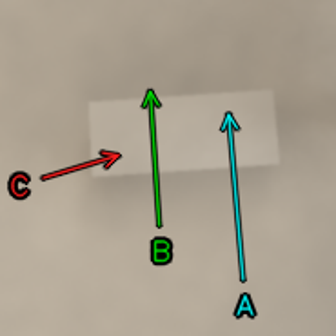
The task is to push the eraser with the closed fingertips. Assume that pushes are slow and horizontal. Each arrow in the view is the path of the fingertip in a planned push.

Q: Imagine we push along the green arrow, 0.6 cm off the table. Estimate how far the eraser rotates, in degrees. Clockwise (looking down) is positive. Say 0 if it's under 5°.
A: 47
